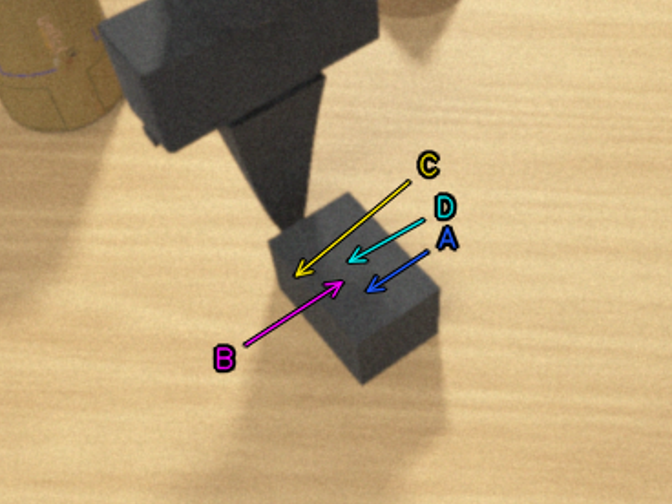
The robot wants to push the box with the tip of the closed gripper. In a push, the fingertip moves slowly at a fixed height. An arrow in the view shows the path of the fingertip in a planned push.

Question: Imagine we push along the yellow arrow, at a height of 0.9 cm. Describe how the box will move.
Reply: It slides, and turns counterclockwise by about 50° (seen from above).
